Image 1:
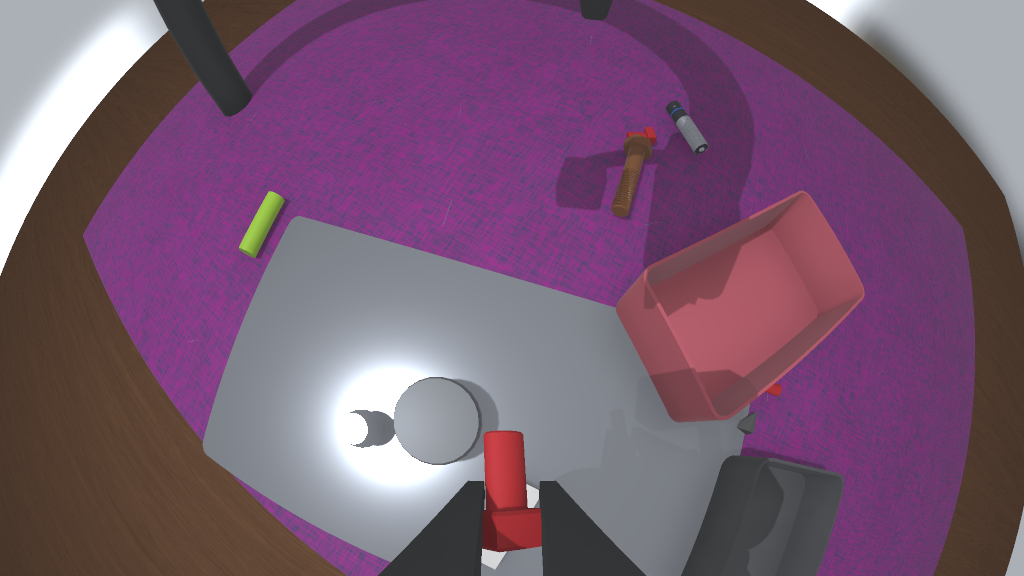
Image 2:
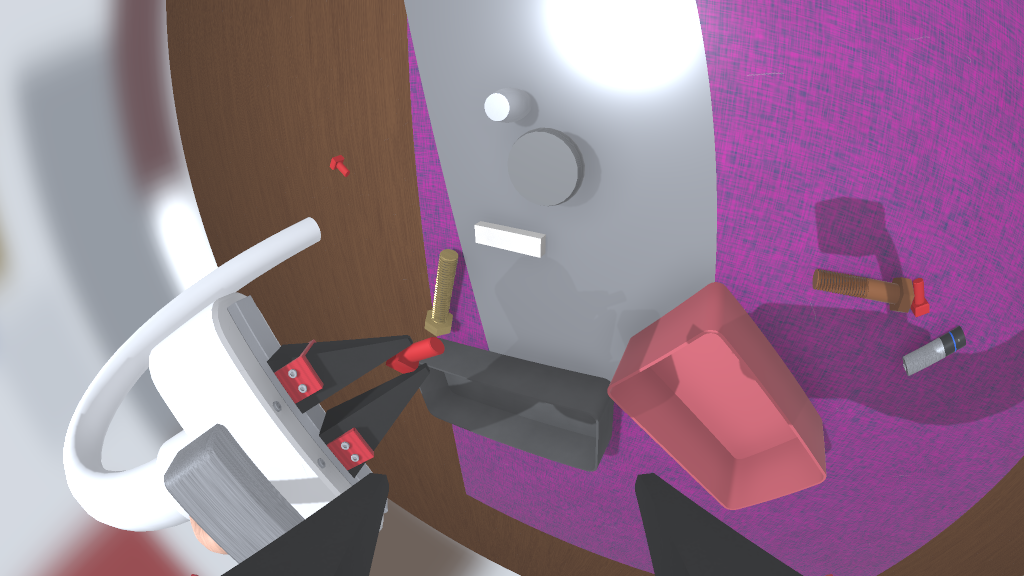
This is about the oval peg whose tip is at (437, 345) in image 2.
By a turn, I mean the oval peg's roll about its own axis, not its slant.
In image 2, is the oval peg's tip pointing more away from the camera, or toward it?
Toward
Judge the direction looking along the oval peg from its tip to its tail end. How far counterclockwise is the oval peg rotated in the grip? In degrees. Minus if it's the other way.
32
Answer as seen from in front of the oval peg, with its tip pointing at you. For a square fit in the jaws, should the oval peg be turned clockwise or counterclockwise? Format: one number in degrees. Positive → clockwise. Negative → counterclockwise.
32
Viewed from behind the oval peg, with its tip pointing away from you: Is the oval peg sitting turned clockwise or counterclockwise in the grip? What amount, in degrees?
Clockwise, 32 deg
